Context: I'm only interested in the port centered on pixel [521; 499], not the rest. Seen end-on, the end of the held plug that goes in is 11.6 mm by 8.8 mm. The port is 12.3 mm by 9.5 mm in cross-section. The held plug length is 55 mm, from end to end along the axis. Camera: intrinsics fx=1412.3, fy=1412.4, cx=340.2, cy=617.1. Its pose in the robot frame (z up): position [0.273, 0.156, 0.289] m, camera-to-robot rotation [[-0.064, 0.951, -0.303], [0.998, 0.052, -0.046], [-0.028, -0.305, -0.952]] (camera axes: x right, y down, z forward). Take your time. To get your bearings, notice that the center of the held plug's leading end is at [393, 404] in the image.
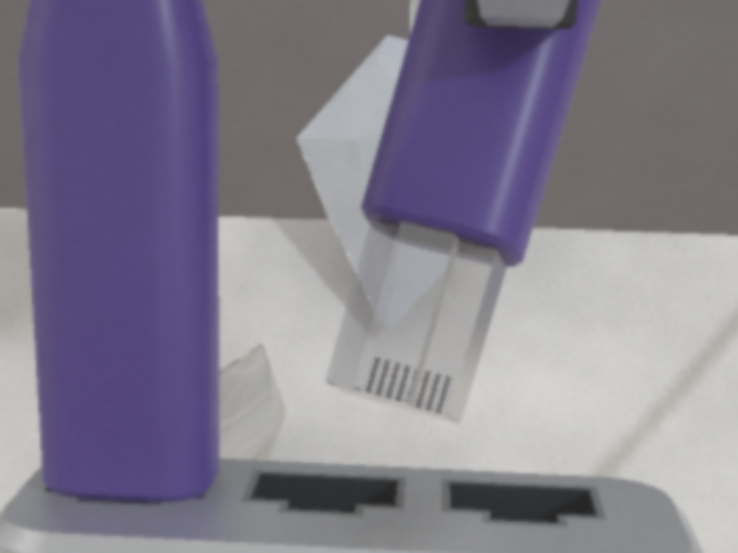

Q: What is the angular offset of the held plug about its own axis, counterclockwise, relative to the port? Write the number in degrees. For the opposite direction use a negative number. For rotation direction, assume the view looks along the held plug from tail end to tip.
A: -14

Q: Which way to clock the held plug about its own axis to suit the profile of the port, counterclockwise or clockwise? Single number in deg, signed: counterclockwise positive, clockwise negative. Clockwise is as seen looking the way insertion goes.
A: 14

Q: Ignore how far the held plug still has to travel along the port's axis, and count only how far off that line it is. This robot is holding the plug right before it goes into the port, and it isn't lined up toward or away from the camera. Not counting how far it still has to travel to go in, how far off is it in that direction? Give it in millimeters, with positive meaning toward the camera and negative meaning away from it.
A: -9.0 mm

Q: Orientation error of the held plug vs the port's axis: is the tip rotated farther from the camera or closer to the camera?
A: closer

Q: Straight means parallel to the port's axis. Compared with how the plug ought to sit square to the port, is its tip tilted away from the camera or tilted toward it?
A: Toward it

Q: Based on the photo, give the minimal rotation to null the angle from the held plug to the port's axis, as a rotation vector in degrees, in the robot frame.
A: [9, 19, 10]

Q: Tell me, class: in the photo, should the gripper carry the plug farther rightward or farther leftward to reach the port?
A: It should carry it farther rightward.

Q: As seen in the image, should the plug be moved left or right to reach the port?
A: Right

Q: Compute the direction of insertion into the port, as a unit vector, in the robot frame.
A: [0.75, 0.00, -0.66]

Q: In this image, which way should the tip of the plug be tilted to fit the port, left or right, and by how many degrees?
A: Right, 13 degrees

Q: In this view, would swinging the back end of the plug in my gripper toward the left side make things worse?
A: No

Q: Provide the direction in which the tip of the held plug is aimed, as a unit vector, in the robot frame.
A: [0.90, -0.23, -0.37]
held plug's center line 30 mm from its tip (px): [489, 75]
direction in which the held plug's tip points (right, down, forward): [-0.28, 0.96, 0.09]
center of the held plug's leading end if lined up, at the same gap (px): [526, 439]
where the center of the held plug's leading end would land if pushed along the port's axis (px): [390, 460]
